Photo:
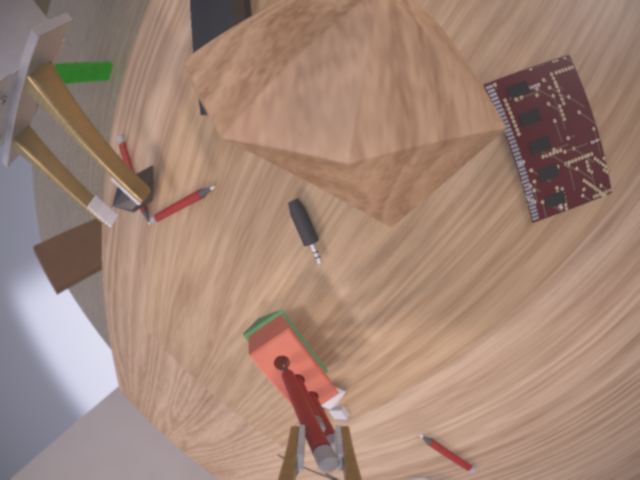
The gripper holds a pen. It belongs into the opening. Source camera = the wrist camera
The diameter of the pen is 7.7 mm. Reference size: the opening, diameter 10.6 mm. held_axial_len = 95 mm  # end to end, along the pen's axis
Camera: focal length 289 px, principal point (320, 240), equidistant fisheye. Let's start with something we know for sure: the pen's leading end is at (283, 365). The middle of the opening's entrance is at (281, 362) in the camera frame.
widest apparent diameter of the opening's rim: 17 px
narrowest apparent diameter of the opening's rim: 15 px
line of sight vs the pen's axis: 25°
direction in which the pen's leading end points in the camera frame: [-0.28, 0.01, 0.96]
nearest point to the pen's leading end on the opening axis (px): (282, 363)
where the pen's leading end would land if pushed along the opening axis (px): (283, 365)
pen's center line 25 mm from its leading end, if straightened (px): (289, 382)
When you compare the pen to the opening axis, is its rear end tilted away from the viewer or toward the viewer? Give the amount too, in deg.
1° away
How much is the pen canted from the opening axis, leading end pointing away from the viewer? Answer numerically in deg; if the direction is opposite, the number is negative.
-1
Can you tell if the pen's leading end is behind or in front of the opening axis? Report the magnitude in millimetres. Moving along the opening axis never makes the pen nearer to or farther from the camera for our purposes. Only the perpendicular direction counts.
2 mm behind
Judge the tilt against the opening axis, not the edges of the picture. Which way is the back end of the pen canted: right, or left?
It's canted right.
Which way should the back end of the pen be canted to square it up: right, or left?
It should be canted left.
